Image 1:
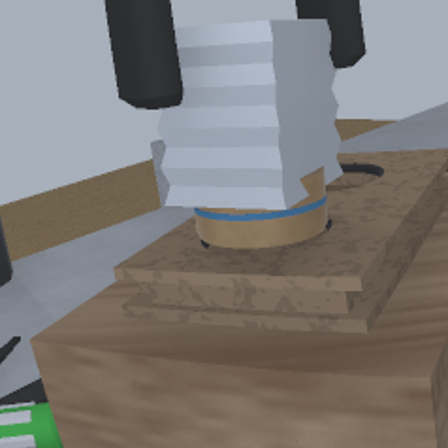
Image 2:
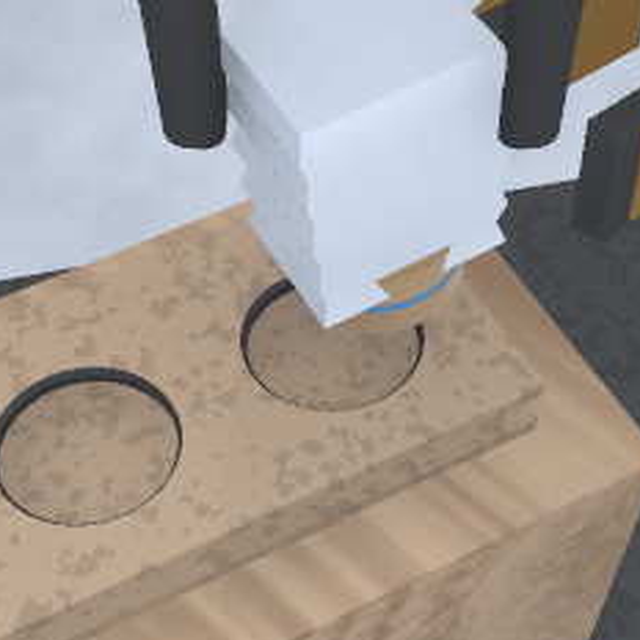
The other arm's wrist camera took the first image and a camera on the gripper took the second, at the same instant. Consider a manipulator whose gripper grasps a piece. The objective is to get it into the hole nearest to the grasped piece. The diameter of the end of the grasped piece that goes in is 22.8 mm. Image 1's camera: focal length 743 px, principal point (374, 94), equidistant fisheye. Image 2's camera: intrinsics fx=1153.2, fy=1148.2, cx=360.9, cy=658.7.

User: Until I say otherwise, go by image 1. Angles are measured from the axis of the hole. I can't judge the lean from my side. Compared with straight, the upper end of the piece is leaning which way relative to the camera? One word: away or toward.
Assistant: away
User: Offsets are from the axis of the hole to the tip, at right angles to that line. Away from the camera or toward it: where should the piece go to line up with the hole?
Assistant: Away from it
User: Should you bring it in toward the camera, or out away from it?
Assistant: Out away from it
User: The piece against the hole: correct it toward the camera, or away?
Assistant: away
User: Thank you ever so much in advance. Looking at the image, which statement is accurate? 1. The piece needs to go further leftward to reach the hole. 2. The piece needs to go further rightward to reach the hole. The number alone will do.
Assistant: 2
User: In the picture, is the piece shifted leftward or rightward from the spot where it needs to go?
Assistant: It's shifted leftward.
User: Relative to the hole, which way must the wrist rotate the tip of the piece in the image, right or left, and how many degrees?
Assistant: Right, 4 degrees
